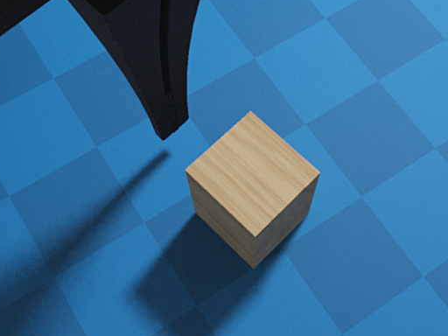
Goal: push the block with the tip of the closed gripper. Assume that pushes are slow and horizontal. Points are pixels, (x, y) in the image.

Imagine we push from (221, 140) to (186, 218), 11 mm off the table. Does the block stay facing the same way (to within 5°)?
No.
